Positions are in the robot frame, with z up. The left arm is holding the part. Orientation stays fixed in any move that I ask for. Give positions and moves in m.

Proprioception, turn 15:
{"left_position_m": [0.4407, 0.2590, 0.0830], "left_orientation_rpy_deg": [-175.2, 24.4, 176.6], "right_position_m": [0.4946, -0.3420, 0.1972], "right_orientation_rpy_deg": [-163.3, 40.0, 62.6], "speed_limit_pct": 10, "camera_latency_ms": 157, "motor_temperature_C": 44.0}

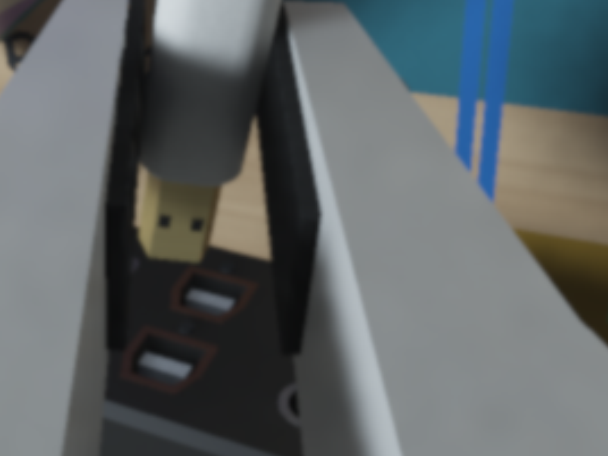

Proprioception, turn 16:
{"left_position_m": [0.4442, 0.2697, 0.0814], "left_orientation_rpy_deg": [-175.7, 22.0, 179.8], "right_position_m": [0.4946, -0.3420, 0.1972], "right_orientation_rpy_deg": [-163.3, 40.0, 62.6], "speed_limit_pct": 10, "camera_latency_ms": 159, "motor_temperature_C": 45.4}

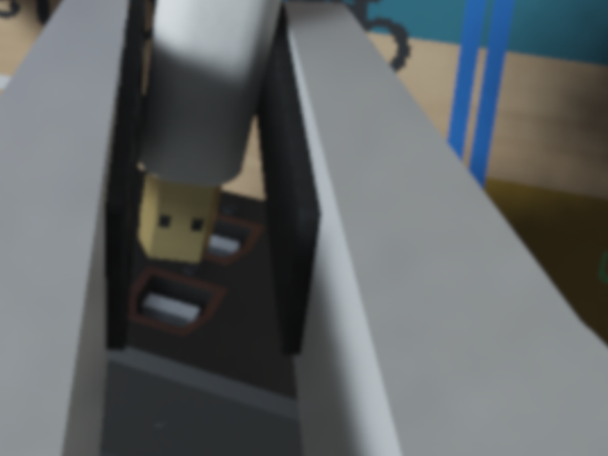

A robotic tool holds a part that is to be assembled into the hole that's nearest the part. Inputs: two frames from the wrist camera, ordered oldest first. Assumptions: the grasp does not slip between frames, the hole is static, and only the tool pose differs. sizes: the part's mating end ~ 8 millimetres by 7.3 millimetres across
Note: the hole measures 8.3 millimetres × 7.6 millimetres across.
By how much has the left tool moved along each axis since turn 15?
[0.0035, 0.0107, -0.0016]
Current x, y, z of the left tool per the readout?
[0.4442, 0.2697, 0.0814]
